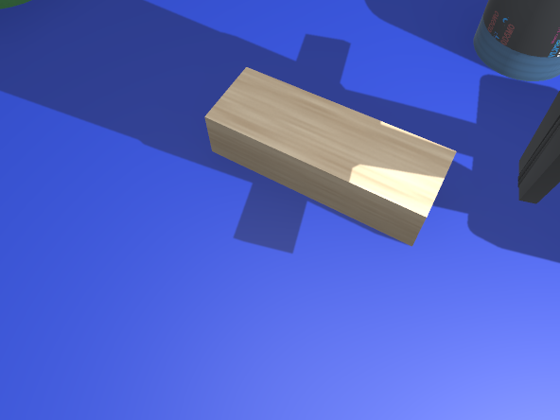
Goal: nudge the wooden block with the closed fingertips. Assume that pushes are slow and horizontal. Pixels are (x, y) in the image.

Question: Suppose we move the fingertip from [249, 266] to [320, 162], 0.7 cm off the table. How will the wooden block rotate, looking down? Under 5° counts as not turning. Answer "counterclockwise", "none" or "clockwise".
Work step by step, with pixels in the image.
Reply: In the image, it goes mostly up.
The center of mass is at [324, 151]. Projected to the push's height, it's at [323, 157].
The push's line passes through the center of mass.
Pushing up, through the center of mass, slides it with almost no turn.
Answer: none
